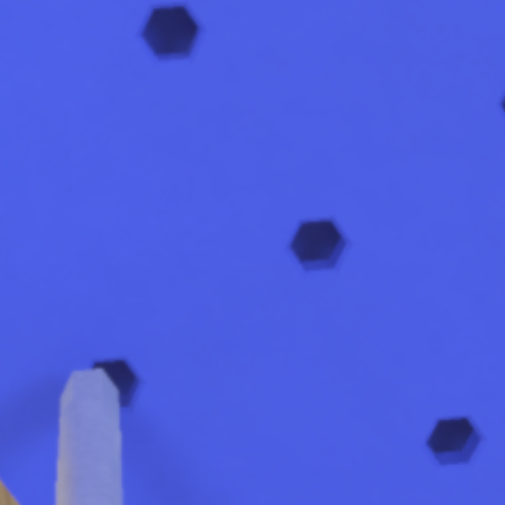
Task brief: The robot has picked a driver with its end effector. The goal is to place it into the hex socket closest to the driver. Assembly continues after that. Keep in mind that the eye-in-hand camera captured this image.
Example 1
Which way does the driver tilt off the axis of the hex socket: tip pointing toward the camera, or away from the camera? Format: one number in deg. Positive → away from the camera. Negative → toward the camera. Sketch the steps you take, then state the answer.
If it were straight, the driver would be seen about 19° from end-on
It's seen about 19° from end-on
Its rear end leans 19 - 19 = 0°
So: 0
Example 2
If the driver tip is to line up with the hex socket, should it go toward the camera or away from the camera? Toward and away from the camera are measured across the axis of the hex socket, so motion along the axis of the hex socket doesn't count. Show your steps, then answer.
Tip at [89, 392], hex socket at [111, 386]
Gap along the axis ≈ 5.7 mm
Pushed straight in, it lands at [89, 376]
Its miss has a component of 10.1 px toward the camera
Scale that way ≈ 8.06 px/mm
Offset = 10.1 / 8.06 = 1.3 mm
So: Away
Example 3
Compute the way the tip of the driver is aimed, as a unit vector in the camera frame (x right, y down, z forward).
[-0.08, -0.31, 0.95]
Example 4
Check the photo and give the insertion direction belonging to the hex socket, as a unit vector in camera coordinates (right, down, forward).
[-0.08, -0.31, 0.95]
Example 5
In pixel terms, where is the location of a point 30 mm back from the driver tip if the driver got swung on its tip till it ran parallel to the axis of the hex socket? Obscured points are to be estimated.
[89, 489]
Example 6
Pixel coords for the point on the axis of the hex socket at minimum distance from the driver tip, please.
[112, 402]
